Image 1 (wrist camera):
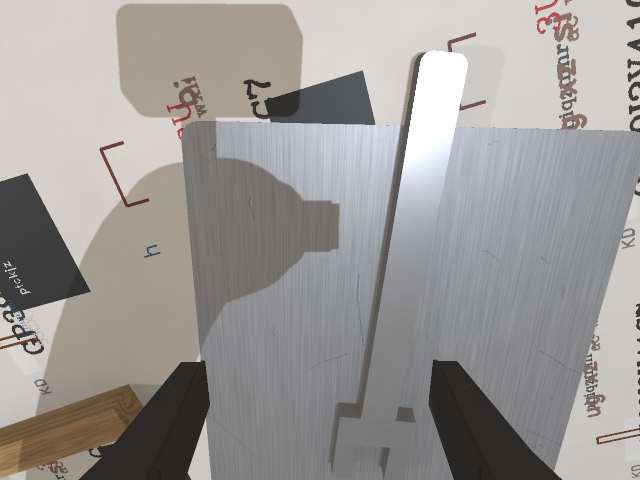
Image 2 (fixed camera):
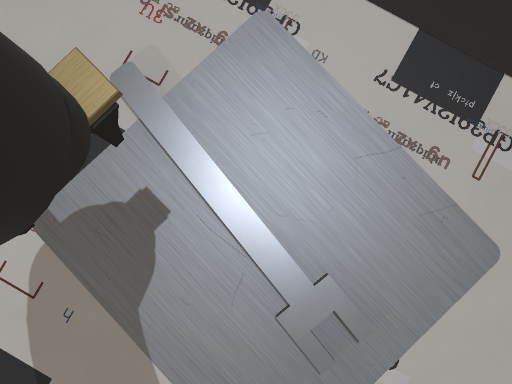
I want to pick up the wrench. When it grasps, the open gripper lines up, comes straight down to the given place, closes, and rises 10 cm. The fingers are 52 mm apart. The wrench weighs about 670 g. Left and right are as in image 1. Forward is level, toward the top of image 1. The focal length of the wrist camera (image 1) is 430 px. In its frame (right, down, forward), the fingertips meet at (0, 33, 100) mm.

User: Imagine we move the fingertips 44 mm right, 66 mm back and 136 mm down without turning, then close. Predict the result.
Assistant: It's held firmly, and lifts cleanly.

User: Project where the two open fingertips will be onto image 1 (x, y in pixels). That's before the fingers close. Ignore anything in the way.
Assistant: (349, 320) and (438, 320)

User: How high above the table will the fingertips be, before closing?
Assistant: 8 mm
